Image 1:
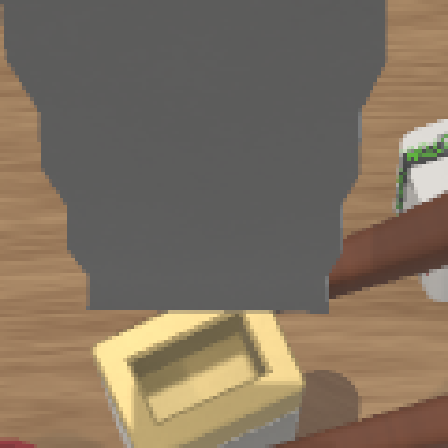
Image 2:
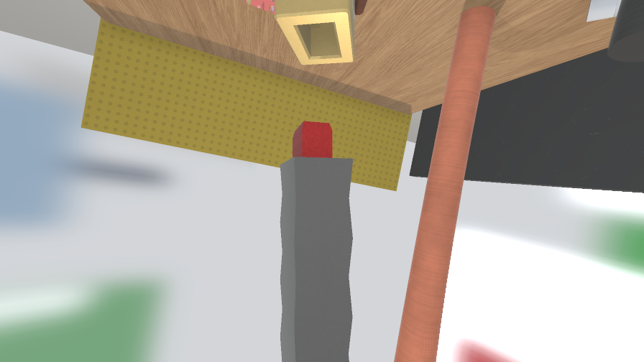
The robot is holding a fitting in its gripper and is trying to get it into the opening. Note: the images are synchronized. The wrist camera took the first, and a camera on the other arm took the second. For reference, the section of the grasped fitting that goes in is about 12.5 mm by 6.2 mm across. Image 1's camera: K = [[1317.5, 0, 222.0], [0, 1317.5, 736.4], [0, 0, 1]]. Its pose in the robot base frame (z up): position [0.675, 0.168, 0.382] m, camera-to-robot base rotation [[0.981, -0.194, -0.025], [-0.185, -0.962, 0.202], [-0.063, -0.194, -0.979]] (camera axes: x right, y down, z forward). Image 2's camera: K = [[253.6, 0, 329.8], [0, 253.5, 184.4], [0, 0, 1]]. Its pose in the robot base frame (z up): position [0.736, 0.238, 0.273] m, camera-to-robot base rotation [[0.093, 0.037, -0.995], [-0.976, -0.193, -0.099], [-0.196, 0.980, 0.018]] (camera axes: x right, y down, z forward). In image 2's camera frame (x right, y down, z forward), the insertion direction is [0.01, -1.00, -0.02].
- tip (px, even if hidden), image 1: [209, 281]
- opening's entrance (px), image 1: [198, 365]
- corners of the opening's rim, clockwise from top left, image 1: [130, 360], [239, 311], [266, 370], [157, 420]
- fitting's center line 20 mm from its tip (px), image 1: [206, 198]
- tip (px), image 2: [310, 127]
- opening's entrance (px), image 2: [320, 43]
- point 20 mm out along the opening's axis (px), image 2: [319, 129]
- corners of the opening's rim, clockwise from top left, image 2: [296, 26], [332, 23], [339, 56], [310, 58]
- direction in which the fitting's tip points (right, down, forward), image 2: [0.00, -1.00, -0.01]
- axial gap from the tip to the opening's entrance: 19.9 mm
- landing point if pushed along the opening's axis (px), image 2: [311, 37]
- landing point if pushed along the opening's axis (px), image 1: [212, 343]

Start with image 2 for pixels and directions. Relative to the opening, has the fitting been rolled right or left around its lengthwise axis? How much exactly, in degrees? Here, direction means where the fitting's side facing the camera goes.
25 degrees right

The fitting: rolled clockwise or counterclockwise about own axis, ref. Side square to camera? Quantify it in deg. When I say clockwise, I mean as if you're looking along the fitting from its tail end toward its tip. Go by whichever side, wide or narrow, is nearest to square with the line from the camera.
13 degrees clockwise

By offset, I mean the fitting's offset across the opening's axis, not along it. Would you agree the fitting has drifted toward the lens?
Yes
